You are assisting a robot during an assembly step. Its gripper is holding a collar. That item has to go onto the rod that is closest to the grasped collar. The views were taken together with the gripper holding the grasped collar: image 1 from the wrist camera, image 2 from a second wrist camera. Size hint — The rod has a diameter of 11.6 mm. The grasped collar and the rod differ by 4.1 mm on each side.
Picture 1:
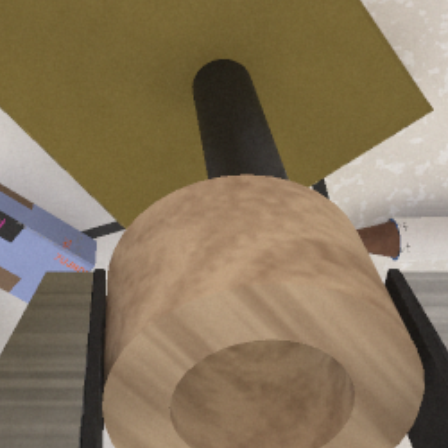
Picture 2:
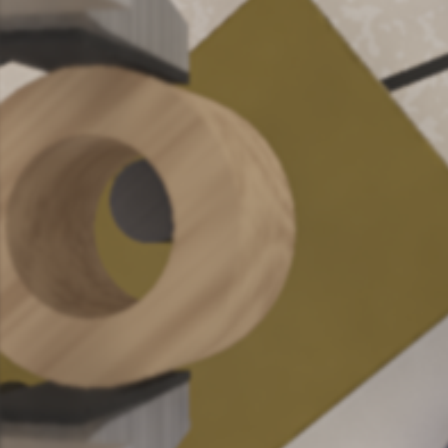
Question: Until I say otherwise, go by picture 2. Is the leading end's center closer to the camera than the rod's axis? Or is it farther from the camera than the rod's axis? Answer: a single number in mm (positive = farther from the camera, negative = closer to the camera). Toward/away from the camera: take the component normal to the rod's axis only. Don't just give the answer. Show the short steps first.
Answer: Picture 2: leading end at (165, 228), rod at (149, 200)
Picture 1: leading end at (235, 283), rod at (258, 221)
Let g be the gap along the axis, d the offset away from picture 2's camera, and s the offset downward in picture 2
s ≈ 3.5 mm
In picture 2 it looks -2.3 mm out along the axis: 0.41 g + 0.91 d - 0.03 s = -2.3
In picture 1 it looks 7.1 mm out along the axis: 0.62 g - 0.74 d - 0.26 s = 7.1
Solving: g = 6.5 mm, d = -5.4 mm
Final answer: -5.4

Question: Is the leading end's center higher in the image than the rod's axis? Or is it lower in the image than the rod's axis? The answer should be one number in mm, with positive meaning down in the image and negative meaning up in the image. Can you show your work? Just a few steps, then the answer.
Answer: Leading end at (165, 228), rod at (149, 200)
Gap along the axis ≈ 6.6 mm
Pushed straight on, it lands at (185, 228)
Its miss has a component of 26.3 px down in the image
Scale that way ≈ 7.47 px/mm
Offset = 26.3 / 7.47 = 3.5 mm
Final answer: 3.5

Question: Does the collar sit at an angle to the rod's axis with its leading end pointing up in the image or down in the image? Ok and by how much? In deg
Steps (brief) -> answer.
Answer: Leading end at (165, 228)
10 mm back along its center line: (130, 227)
If it were straight, that would be at (131, 228)
The difference has a component of 0.7 px up in the image
At about 8.58 px/mm, that's 0.7 / 8.58 = 0.1 mm
Its tail end leans asin(0.1 / 10) = 1° that way, so its leading end points down in the image
Final answer: down, 1°
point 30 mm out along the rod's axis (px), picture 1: (308, 404)
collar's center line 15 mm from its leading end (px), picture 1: (254, 371)
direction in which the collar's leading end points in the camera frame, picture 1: [-0.01, -0.48, 0.87]
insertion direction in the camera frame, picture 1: [0.00, -0.50, 0.87]
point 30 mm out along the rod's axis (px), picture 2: (29, 192)
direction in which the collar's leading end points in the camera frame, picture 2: [0.21, -0.01, 0.98]
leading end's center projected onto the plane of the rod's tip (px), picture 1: (229, 251)
